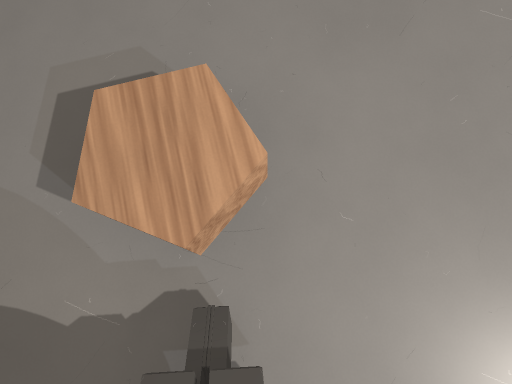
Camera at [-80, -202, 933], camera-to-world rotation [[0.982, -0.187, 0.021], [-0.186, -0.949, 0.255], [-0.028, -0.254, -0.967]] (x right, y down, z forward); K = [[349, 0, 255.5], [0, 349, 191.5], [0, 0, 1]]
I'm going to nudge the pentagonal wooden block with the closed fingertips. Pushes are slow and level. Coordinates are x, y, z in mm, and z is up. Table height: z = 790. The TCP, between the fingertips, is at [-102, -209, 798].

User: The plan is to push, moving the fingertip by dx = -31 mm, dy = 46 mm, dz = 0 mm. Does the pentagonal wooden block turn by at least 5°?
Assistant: Yes

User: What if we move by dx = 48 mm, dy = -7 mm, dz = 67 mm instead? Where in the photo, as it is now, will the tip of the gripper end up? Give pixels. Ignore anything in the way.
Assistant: [428, 332]

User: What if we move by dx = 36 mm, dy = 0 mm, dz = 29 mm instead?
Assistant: [321, 298]
